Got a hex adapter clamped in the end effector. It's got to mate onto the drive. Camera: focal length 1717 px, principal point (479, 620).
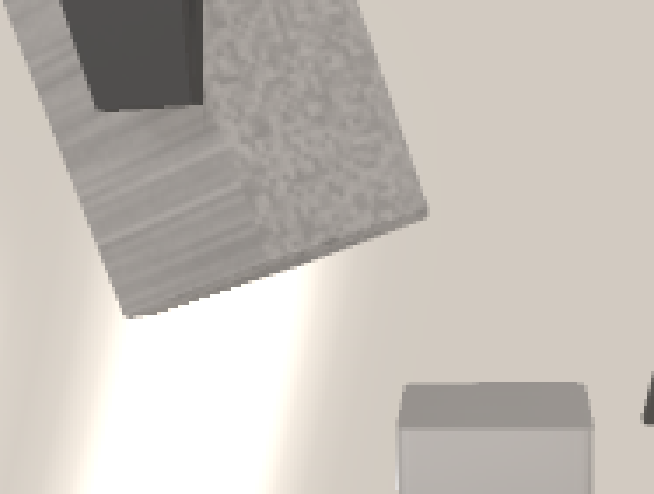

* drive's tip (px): (494, 405)
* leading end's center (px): (284, 266)
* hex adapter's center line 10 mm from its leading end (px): (240, 143)
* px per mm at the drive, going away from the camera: 3.8
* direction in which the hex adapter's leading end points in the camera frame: [0.33, 0.92, 0.20]
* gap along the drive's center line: 5.1 mm
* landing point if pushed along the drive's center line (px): (287, 329)
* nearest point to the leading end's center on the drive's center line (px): (494, 329)
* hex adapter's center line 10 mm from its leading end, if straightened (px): (278, 136)

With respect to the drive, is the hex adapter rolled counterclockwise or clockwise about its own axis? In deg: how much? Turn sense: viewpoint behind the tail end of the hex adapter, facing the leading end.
26.5° clockwise

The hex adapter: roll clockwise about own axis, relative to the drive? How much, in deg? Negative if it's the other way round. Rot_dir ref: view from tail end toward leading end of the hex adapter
26.5

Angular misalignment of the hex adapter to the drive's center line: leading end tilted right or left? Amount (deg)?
18.2° right

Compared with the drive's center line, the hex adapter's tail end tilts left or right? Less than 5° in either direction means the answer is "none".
left

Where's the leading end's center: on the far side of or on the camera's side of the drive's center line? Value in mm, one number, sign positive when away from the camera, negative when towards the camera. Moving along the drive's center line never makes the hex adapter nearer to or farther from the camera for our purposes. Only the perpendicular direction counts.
25.8

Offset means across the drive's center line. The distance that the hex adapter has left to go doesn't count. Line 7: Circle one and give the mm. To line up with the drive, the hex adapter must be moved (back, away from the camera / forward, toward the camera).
Forward, toward the camera, 25.8 mm

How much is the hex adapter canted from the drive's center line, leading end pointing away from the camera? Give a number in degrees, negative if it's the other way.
-10.5

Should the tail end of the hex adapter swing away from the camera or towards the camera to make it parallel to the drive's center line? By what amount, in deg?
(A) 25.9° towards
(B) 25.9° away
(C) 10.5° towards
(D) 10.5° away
C
